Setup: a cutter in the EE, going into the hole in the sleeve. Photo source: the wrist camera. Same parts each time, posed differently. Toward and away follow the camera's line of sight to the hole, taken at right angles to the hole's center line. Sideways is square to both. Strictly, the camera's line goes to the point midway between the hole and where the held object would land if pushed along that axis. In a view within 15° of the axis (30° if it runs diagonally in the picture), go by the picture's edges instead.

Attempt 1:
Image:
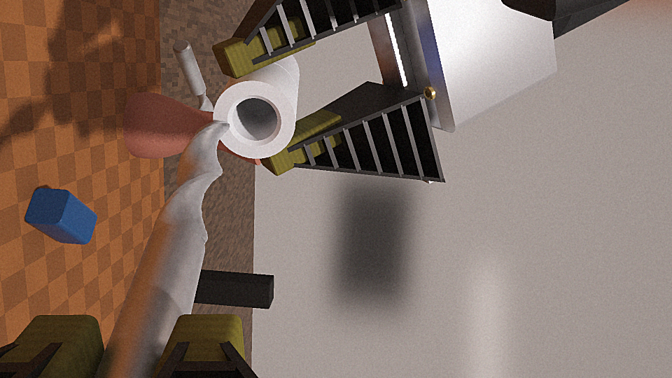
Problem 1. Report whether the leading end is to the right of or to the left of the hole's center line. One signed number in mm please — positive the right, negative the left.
-10.3
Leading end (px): (212, 130)

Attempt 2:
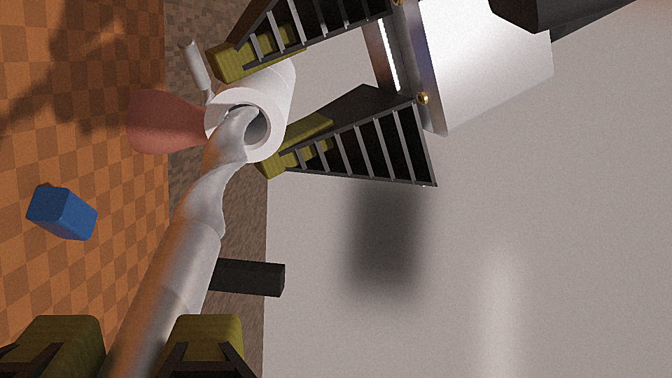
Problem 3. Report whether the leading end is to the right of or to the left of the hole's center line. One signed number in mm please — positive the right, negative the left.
-2.1
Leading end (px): (241, 115)

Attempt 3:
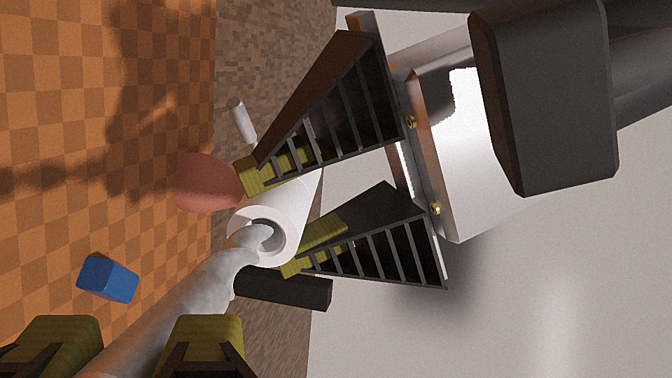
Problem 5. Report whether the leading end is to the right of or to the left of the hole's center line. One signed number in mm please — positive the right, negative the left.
-1.9
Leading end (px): (257, 235)

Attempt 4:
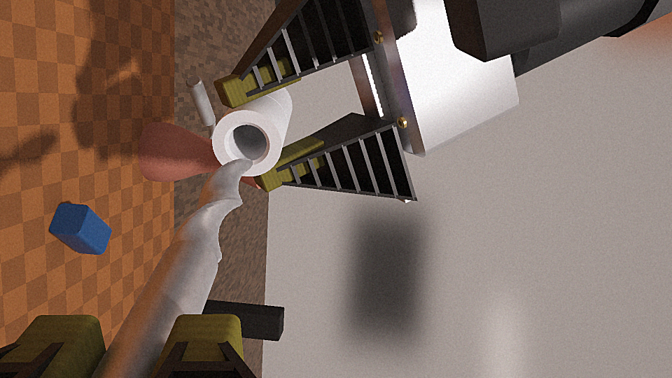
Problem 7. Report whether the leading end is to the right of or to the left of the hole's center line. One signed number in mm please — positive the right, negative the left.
0.0
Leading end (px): (235, 167)

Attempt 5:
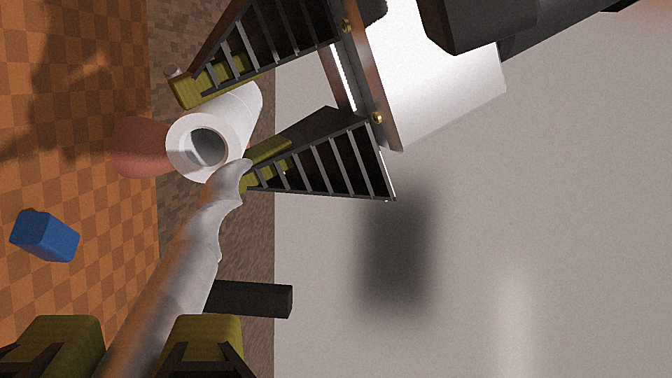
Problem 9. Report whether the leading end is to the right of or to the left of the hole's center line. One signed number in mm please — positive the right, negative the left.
11.3
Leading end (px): (235, 167)

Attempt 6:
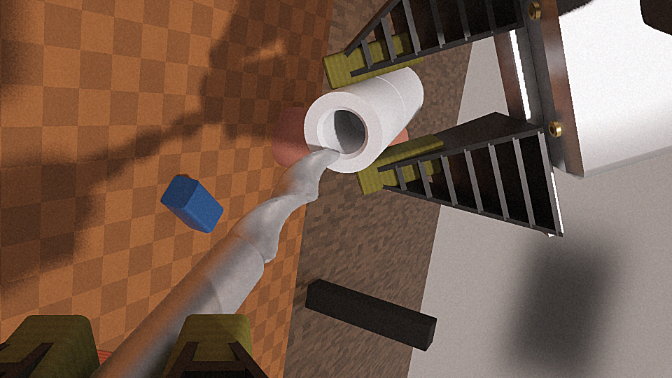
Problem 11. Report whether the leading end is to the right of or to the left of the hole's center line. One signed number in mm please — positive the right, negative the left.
-5.4
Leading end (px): (323, 157)

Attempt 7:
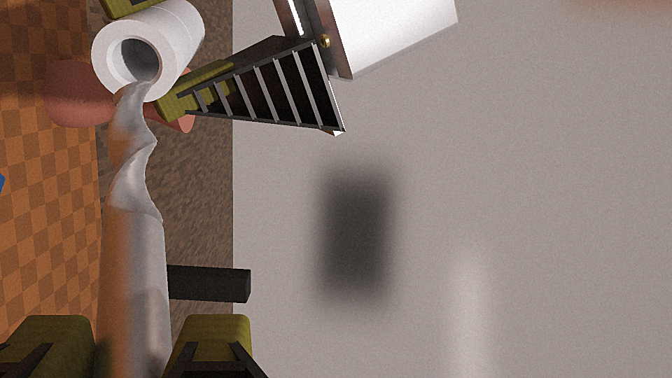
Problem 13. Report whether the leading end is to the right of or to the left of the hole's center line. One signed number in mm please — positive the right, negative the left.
2.3
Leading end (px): (132, 91)

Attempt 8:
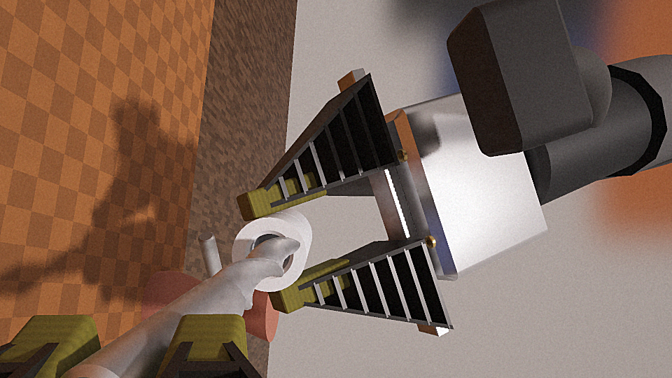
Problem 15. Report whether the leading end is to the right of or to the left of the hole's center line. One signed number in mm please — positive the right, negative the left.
5.2
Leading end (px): (284, 249)
